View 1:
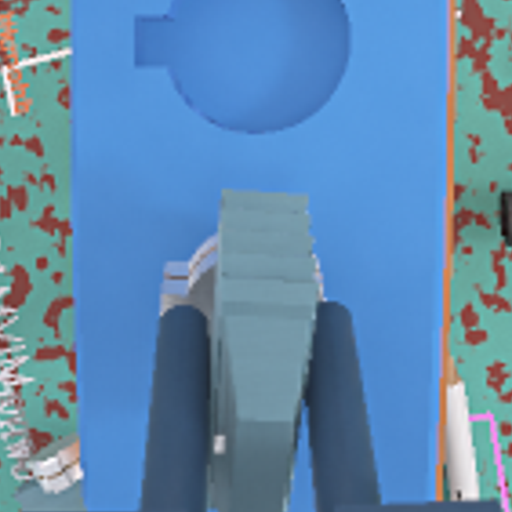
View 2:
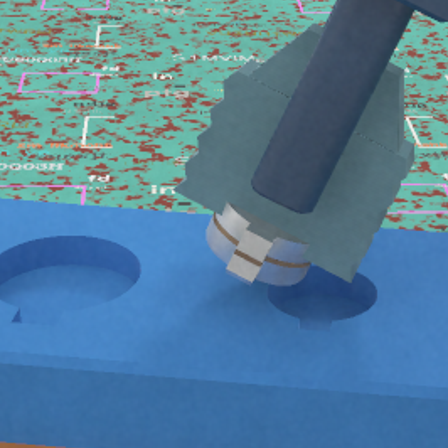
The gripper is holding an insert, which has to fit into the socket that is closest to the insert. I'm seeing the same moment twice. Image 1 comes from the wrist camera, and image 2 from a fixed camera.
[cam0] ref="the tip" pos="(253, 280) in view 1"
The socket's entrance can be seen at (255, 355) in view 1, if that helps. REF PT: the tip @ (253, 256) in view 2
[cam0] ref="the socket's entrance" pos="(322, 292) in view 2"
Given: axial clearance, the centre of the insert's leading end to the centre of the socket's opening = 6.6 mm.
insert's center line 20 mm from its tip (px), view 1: (255, 354)
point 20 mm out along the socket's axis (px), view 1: (239, 385)
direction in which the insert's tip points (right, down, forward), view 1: [-0.05, -0.56, 0.83]
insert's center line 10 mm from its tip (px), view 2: (275, 213)
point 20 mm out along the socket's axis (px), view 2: (325, 202)
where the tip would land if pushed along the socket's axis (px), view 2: (253, 285)
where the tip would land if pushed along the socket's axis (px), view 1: (258, 274)
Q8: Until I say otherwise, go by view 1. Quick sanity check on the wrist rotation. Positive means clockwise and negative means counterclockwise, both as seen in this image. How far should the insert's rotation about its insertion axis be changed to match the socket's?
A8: -6°
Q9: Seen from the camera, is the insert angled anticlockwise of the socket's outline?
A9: No
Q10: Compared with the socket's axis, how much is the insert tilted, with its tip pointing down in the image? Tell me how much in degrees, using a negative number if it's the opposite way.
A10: -23
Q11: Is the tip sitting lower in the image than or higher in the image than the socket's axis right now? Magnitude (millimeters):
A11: 13.8 mm higher
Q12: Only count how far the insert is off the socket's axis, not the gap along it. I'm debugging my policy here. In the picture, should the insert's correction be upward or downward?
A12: Downward
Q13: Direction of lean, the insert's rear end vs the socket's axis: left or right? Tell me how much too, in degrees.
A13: 7° right
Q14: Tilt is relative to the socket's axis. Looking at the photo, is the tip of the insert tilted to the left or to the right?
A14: To the left.
